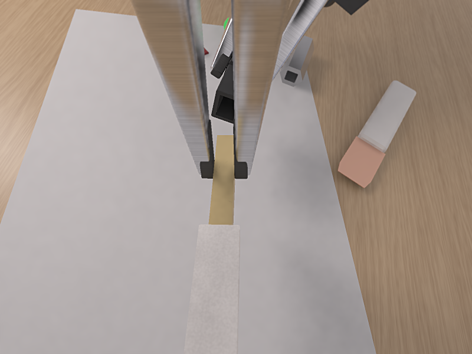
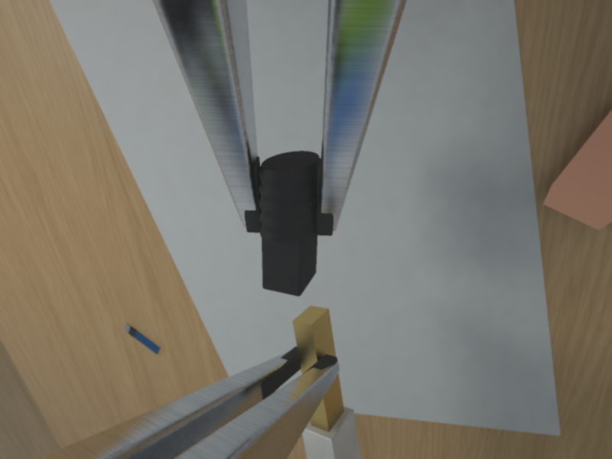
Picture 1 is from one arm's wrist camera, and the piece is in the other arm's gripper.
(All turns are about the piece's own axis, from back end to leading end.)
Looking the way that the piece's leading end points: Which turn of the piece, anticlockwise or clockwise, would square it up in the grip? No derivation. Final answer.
Anticlockwise
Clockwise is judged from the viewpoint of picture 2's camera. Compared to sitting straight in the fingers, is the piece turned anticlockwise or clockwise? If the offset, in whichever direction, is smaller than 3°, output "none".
Clockwise
